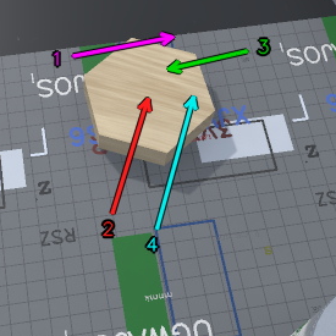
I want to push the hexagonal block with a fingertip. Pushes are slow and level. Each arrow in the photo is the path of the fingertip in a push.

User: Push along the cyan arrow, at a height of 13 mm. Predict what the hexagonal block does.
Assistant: It slides, and turns counterclockwise by about 40° (seen from above).
